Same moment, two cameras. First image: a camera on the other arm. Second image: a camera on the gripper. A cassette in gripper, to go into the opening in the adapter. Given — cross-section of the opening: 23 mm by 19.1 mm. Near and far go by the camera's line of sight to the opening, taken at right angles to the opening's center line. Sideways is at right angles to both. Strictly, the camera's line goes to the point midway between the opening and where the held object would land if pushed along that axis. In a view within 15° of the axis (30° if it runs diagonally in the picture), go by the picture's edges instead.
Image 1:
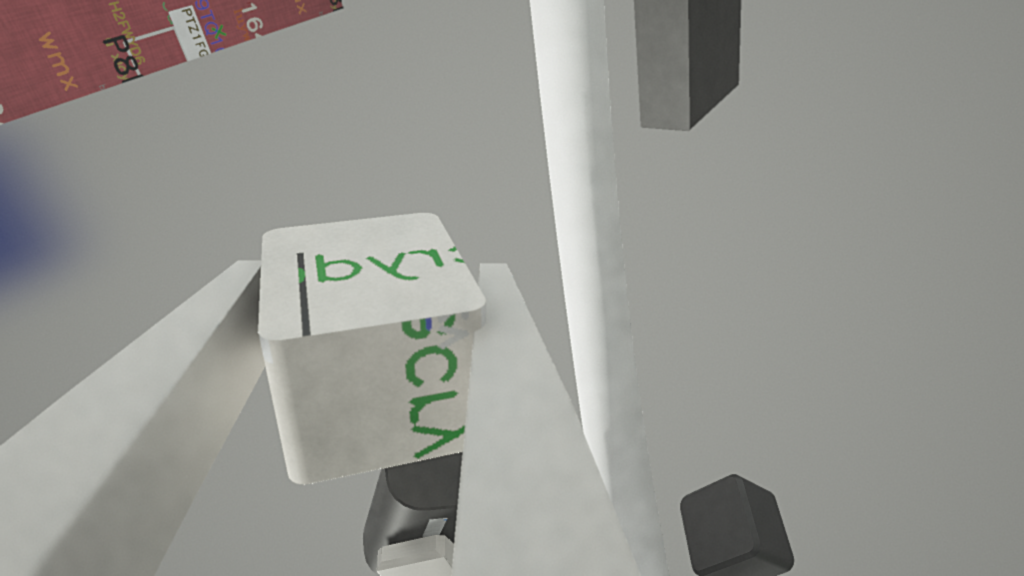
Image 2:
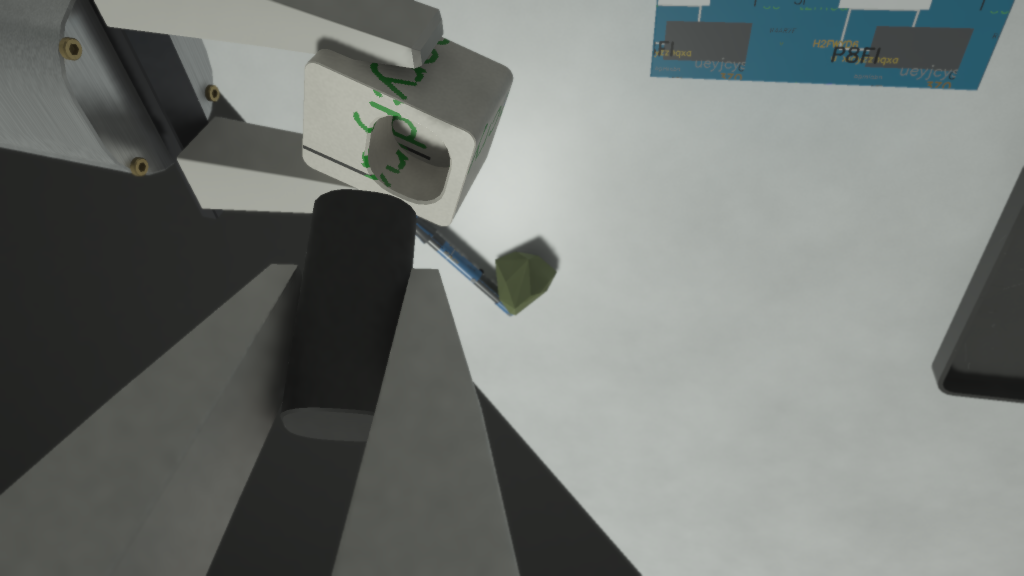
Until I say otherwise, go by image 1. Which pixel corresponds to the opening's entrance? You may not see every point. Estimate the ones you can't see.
(373, 374)

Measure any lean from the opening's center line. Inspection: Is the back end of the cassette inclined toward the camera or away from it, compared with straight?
The back end is inclined 20° away from the camera.

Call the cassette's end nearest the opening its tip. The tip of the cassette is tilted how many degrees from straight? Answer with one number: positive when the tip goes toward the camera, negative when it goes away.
+20°

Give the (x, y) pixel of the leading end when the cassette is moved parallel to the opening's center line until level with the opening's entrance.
(429, 357)

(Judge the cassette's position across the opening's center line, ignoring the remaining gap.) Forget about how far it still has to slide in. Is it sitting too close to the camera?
No

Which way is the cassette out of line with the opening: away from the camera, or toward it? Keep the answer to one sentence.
It is out of line away from the camera.

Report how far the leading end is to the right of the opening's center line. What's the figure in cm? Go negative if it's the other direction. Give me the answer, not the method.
1.08

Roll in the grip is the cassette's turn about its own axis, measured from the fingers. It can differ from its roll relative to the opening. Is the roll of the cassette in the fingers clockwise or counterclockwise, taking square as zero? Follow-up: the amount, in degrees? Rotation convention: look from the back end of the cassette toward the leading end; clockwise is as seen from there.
10° clockwise

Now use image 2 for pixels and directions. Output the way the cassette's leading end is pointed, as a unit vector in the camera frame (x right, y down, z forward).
[0.01, -0.91, 0.41]

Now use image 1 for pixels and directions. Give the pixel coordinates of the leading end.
(436, 467)

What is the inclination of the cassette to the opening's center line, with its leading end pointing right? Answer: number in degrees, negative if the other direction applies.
12

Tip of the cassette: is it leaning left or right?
Right.

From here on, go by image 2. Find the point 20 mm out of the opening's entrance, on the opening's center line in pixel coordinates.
(367, 221)

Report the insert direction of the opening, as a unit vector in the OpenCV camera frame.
[0.31, -0.73, 0.61]

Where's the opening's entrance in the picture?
(406, 162)

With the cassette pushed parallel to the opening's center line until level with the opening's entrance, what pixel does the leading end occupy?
(426, 130)

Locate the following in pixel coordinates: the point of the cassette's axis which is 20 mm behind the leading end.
(353, 321)

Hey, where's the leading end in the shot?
(365, 221)

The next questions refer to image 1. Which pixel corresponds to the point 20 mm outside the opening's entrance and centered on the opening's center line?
(383, 455)

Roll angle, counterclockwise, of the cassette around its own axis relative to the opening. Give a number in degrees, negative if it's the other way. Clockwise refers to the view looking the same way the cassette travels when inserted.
2

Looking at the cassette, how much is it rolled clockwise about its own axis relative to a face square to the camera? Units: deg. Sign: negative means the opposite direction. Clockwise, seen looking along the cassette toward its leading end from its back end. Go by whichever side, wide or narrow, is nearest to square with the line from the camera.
29

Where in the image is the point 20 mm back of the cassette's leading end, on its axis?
(420, 509)
